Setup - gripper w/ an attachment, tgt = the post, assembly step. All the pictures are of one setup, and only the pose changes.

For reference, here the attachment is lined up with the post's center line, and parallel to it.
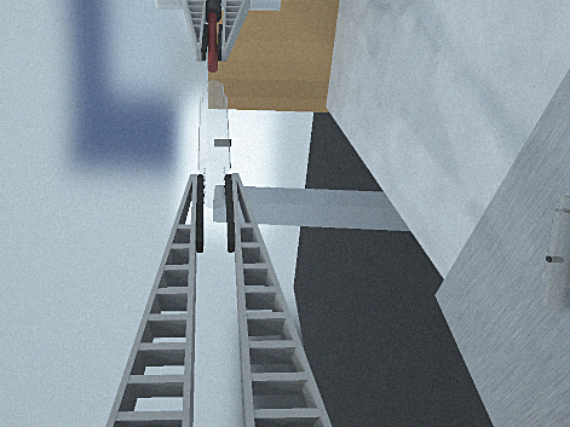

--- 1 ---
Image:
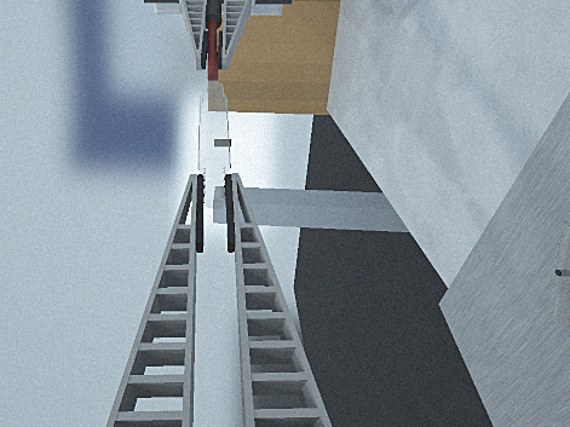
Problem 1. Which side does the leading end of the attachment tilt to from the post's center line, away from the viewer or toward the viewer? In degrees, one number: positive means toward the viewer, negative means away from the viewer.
0
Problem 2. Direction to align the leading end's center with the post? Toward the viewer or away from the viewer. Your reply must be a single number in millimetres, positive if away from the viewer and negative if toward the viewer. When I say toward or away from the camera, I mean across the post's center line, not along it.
0.0
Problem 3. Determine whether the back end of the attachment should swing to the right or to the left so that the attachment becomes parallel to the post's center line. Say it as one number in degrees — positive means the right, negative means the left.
0
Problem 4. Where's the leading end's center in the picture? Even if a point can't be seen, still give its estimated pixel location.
(213, 88)

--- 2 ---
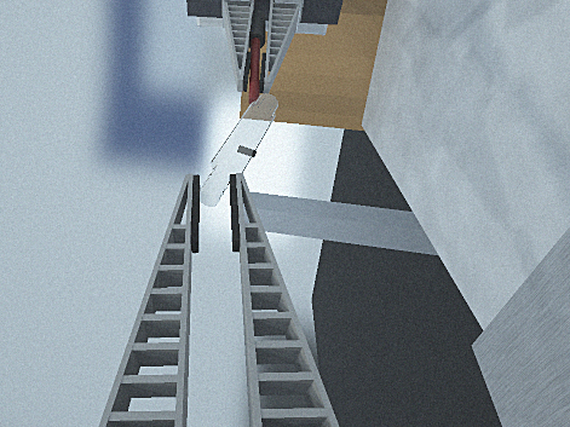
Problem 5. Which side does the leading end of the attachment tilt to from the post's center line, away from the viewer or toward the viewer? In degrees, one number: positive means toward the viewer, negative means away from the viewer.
-6
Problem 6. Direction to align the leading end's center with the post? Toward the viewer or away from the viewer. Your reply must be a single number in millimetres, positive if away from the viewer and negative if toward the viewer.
2.2
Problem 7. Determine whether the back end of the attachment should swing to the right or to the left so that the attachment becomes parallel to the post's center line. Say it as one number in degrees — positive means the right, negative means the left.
20
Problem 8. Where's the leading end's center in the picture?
(268, 102)

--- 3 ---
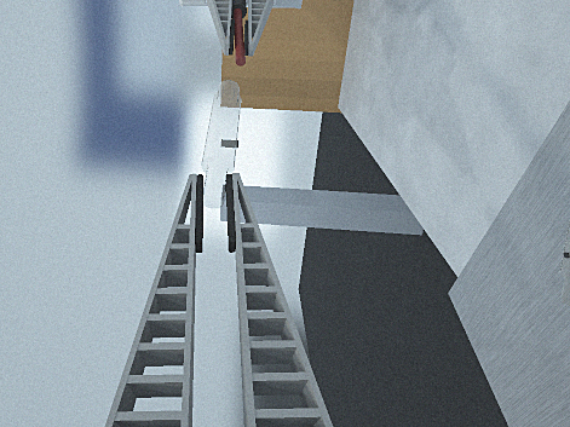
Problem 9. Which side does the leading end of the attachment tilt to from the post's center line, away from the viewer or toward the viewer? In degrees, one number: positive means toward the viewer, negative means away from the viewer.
0
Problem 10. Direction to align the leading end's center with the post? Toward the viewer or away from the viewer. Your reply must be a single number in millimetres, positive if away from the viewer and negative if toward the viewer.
2.5
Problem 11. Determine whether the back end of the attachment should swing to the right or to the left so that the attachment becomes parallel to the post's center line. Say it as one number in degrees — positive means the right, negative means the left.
6
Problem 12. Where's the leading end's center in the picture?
(229, 87)

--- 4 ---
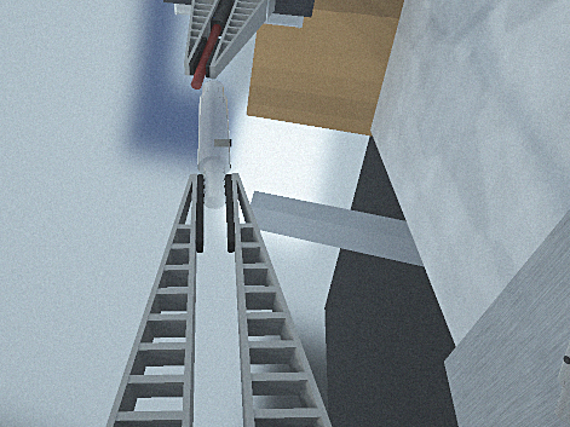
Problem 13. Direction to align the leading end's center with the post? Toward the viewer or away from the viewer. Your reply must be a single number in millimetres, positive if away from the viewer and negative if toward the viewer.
2.5
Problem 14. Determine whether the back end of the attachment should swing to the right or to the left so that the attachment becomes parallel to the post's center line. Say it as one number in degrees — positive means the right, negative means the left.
-11
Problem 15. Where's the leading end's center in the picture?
(213, 88)

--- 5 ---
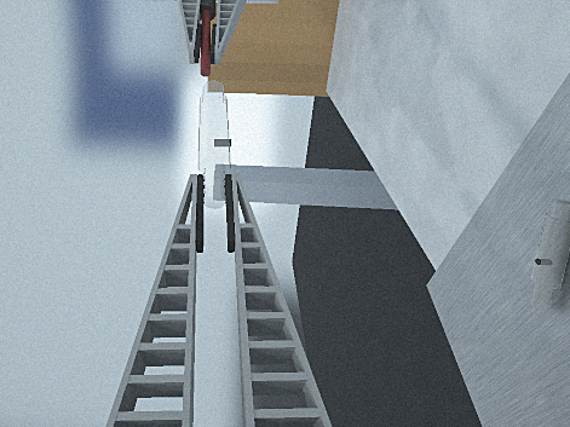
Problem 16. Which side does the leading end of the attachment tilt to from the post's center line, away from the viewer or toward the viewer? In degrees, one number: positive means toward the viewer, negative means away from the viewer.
-4
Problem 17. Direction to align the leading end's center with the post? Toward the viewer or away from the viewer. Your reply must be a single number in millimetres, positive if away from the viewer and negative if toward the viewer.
0.3
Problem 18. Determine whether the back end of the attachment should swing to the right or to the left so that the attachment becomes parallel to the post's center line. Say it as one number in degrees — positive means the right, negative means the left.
0
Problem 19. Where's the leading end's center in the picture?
(213, 88)

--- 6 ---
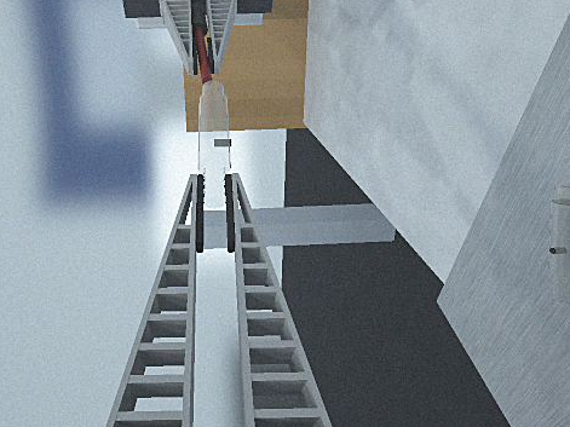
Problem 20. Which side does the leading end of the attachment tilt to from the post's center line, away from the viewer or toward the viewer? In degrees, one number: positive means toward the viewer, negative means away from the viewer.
3
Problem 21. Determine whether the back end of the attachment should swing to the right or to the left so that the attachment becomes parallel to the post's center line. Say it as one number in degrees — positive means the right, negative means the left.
6
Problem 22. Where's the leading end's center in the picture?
(213, 88)

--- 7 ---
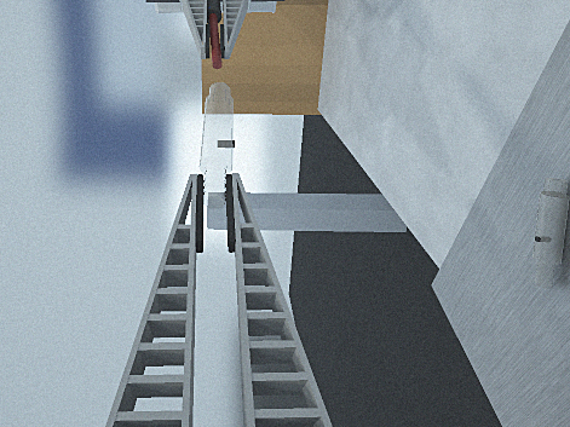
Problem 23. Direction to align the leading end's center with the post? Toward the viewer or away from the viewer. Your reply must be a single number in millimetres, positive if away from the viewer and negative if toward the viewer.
2.7
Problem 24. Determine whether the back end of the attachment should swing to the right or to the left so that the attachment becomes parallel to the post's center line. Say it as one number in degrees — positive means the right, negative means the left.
5
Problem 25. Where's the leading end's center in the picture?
(219, 90)
